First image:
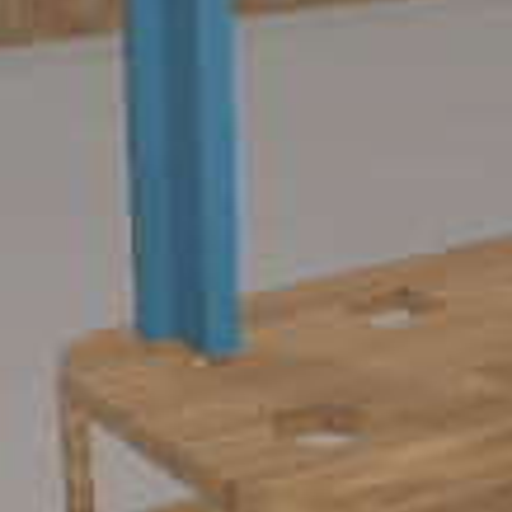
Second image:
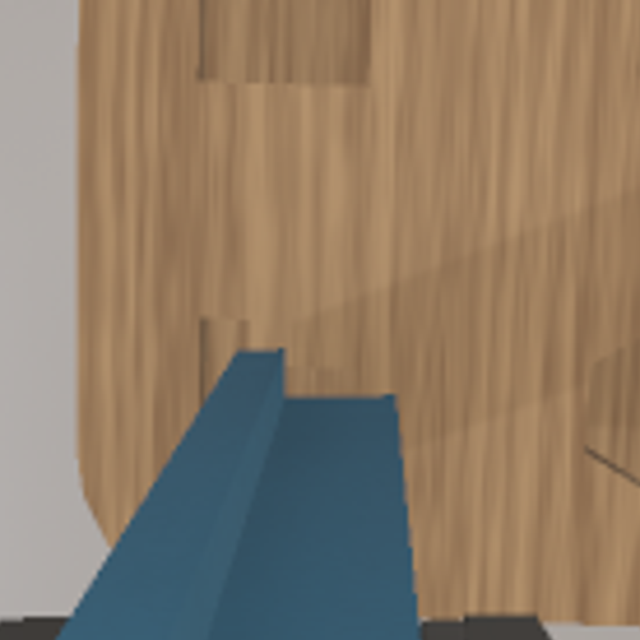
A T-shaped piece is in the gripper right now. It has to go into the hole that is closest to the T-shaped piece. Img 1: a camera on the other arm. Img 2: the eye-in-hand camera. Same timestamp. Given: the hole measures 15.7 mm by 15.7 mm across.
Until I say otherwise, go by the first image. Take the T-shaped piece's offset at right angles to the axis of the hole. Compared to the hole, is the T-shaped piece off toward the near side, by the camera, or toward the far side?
Toward the near side, 5.0 mm.
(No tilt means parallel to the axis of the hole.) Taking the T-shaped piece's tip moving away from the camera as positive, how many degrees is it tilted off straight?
2°
